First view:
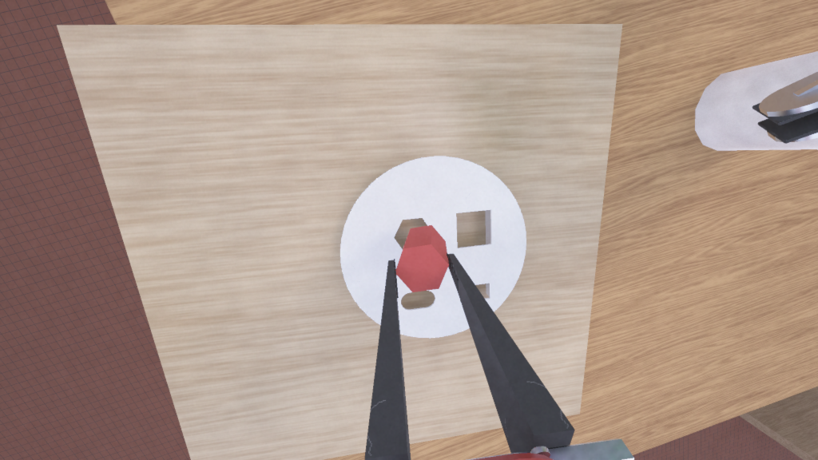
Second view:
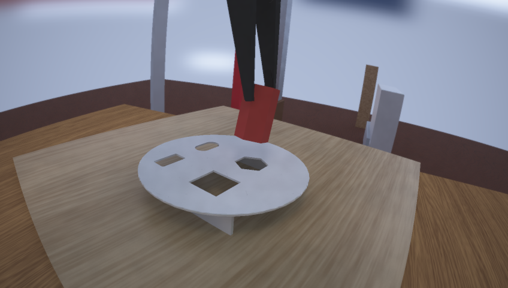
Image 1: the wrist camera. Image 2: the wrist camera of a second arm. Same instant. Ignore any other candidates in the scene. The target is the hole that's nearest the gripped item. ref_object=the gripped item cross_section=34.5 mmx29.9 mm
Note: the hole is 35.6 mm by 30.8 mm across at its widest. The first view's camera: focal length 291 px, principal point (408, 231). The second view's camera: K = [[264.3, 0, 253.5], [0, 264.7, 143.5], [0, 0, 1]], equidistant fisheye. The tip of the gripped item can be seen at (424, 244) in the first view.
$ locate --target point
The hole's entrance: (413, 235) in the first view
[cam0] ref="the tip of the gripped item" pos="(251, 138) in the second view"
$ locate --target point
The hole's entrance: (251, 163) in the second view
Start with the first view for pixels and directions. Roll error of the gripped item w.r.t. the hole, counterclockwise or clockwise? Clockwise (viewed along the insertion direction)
Counterclockwise
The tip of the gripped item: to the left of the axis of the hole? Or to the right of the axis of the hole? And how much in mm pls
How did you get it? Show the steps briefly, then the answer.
Tip at (424, 244), hole at (413, 235)
Gap along the axis ≈ 28.0 mm
Pushed straight in, it lands at (418, 235)
Its miss has a component of 4.6 px right
Scale that way ≈ 1.1 px/mm
Offset = 4.6 / 1.1 = 4.2 mm
Answer: Right, 4.2 mm
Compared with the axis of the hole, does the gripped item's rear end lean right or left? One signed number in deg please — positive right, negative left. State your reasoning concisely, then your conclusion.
Tip at (424, 244)
50 mm back along its center line: (421, 267)
If it were straight, that would be at (439, 266)
The difference has a component of 17.0 px left
At about 1.54 px/mm, that's 17.0 / 1.54 = 11.0 mm
Its rear end leans asin(11.0 / 50) = 13° that way, so its tip points right
Answer: -13
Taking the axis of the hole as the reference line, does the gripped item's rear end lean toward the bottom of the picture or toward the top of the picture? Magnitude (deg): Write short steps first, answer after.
Tip at (424, 244)
50 mm back along its center line: (421, 267)
If it were straight, that would be at (439, 266)
The difference has a component of 0.7 px toward the bottom of the picture
At about 1.48 px/mm, that's 0.7 / 1.48 = 0.5 mm
Its rear end leans asin(0.5 / 50) = 1° that way, so its tip points toward the top of the picture
Answer: Down, 1 degree
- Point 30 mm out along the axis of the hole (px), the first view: (419, 245)
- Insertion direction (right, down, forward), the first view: [-0.14, -0.24, 0.96]
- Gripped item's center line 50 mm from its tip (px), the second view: (262, 89)
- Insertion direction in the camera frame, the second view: [-0.09, 0.93, 0.35]
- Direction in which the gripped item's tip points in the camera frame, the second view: [-0.22, 0.96, 0.18]
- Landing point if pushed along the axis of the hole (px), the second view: (248, 164)
